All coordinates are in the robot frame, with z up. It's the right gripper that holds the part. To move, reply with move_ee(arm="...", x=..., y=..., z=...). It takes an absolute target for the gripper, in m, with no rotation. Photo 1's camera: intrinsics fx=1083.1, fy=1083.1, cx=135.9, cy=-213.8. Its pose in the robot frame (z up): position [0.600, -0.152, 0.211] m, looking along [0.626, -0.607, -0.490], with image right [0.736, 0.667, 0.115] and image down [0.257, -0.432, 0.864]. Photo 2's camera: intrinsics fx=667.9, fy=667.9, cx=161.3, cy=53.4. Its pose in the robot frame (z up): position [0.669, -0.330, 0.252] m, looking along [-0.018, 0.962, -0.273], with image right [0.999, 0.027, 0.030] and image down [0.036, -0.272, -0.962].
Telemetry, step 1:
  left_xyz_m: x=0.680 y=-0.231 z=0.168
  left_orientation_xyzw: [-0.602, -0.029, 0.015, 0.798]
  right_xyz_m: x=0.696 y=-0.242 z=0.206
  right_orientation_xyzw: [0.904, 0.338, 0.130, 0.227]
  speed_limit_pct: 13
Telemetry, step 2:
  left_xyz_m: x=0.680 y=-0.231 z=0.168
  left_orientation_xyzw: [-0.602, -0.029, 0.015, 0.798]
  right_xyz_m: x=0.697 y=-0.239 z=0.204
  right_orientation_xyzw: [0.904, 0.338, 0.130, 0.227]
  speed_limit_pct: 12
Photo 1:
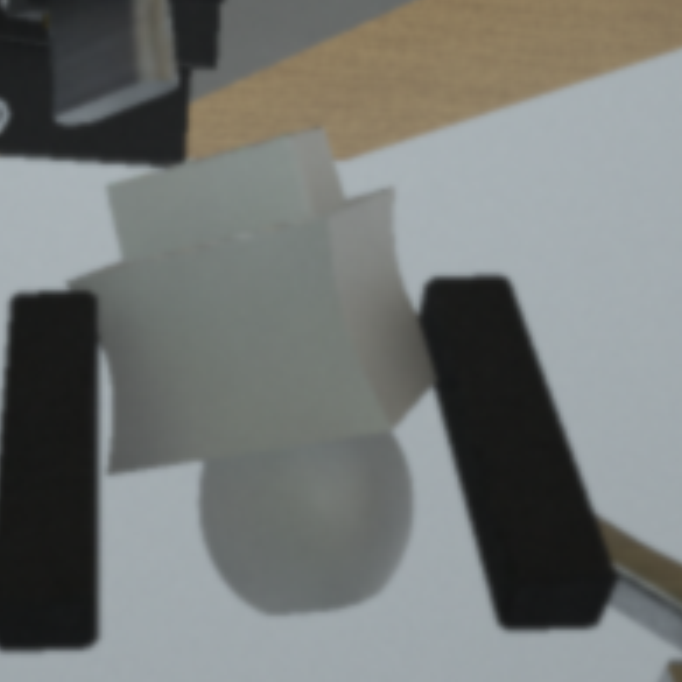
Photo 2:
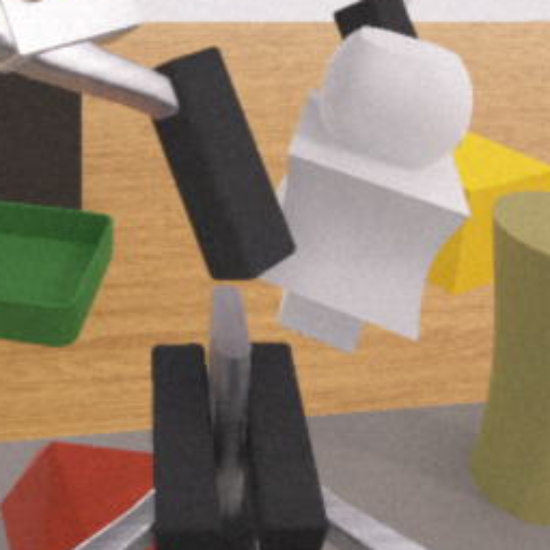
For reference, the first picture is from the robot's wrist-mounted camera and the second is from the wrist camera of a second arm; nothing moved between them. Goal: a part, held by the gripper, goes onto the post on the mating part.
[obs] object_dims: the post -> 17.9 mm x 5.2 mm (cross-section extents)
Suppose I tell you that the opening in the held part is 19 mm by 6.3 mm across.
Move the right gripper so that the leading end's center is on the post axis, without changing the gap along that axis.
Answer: move_ee(arm="right", x=0.683, y=-0.239, z=0.204)

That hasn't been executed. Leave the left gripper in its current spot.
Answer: move_ee(arm="left", x=0.680, y=-0.231, z=0.168)
